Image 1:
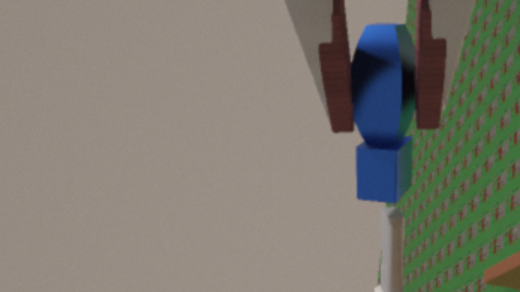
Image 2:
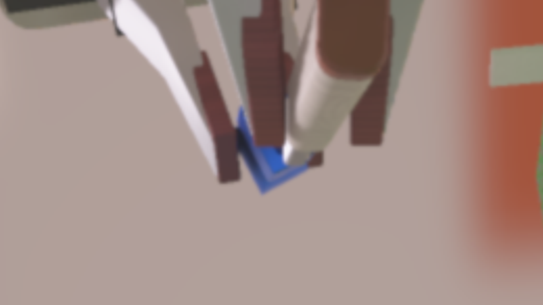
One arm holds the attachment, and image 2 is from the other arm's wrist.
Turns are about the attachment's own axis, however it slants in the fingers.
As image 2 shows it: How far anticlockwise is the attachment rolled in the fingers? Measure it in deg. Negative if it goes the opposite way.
17
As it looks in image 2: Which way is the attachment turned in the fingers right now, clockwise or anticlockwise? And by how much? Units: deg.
Anticlockwise, 17°
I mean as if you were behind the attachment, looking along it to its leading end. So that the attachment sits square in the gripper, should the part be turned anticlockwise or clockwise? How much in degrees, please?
Anticlockwise, 17°
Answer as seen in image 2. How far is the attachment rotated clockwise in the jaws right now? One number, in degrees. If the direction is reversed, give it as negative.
-17
